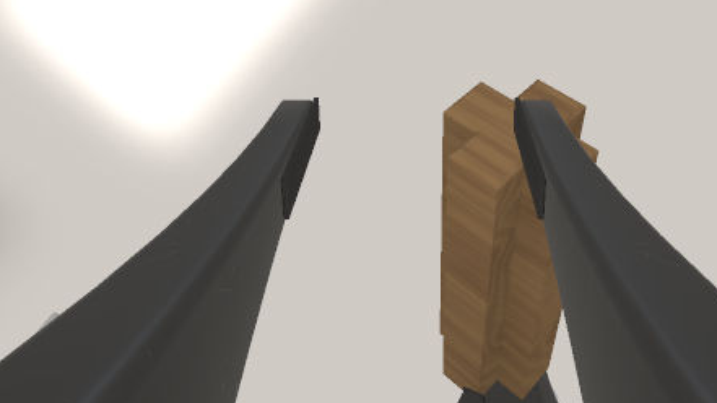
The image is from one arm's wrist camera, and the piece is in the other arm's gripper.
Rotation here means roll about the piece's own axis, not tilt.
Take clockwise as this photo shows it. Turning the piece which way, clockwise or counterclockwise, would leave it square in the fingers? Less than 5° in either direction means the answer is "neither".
Counterclockwise
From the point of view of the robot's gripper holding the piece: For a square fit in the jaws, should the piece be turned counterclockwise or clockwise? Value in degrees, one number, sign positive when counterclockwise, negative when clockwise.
-16
